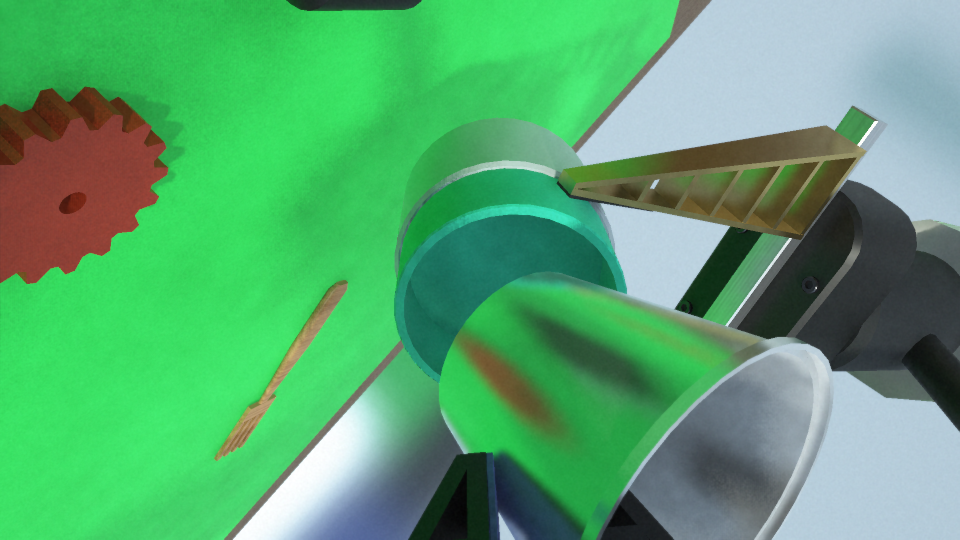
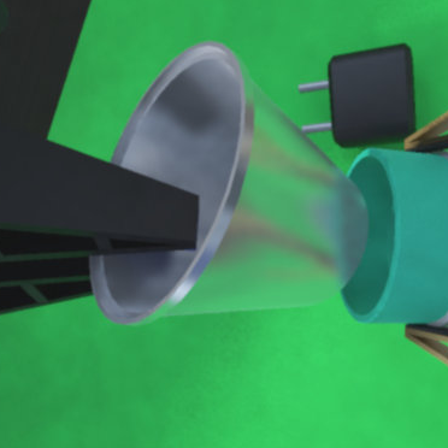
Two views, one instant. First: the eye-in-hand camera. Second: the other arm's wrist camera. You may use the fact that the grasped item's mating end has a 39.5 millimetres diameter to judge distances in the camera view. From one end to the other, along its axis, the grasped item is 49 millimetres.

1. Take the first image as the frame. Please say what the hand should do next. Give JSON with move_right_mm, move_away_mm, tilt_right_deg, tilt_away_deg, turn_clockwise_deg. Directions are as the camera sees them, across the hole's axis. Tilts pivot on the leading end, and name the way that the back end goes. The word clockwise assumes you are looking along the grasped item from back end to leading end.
{"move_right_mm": -0.7, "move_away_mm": -1.9, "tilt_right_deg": -33, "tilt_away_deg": -5, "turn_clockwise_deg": 0}

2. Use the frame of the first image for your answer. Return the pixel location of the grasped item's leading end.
[520, 360]

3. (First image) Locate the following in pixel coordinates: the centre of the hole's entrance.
[511, 311]

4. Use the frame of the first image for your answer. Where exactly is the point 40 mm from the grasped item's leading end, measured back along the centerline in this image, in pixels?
[672, 480]

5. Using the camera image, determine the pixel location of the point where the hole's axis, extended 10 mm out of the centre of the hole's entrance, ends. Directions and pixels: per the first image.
[514, 337]

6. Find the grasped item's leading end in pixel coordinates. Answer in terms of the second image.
[311, 237]

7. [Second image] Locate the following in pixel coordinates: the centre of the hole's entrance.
[360, 235]

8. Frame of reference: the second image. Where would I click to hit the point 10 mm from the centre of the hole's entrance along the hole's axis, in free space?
[328, 233]

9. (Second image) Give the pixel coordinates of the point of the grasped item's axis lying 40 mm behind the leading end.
[190, 191]

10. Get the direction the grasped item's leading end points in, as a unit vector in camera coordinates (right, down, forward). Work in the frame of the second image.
[0.68, 0.25, 0.69]

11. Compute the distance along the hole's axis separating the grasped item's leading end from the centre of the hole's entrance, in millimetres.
15.4 mm

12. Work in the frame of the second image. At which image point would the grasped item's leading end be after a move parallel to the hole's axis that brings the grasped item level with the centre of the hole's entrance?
[361, 240]

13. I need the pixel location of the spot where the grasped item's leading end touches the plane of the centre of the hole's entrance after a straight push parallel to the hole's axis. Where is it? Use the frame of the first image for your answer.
[515, 318]
